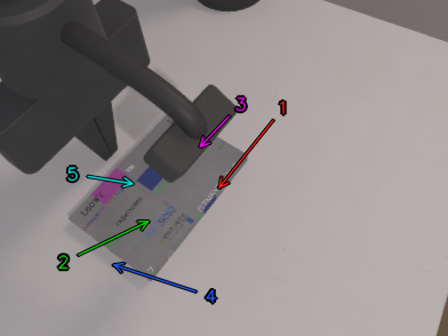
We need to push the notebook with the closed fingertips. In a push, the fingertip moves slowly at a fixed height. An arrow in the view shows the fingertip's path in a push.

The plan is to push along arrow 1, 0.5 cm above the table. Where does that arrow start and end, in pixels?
From (273, 120) to (219, 187)

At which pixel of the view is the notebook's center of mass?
(162, 188)

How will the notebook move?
It slides, and turns clockwise by about 15° (seen from above).
